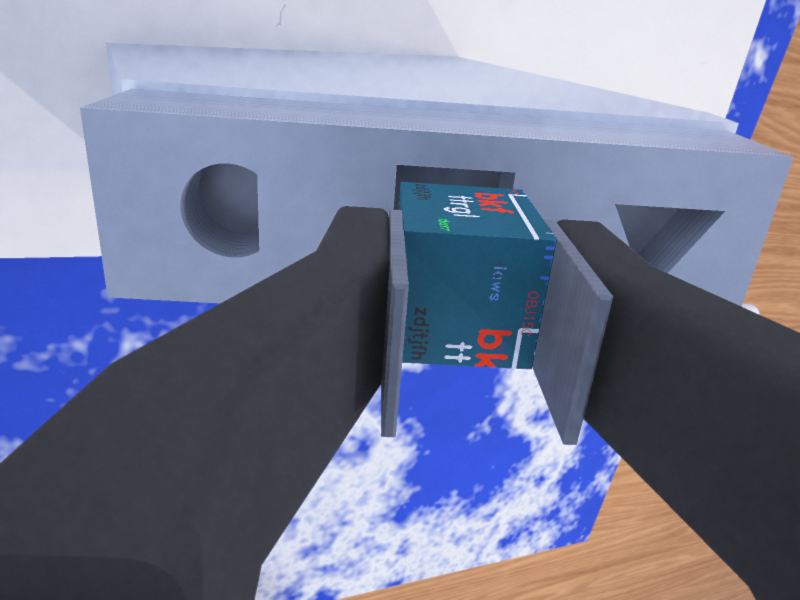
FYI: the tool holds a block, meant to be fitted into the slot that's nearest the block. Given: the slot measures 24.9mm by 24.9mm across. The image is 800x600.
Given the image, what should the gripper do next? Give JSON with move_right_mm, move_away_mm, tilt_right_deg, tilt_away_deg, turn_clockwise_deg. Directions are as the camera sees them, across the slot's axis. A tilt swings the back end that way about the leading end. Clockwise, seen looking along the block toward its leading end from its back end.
{"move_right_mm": 0.0, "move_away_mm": 0.1, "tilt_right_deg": 0, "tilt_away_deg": 0, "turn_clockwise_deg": 0}
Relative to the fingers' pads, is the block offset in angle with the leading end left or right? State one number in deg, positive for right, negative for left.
0
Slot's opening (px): (450, 225)
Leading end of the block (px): (455, 243)
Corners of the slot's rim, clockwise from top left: (396, 164), (515, 172), (498, 281), (389, 274)
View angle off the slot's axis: 20°
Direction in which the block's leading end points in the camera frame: [-0.02, -0.44, 0.90]
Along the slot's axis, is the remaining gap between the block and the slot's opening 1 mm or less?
No
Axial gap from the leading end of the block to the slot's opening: 10.9 mm
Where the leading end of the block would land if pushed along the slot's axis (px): (449, 225)
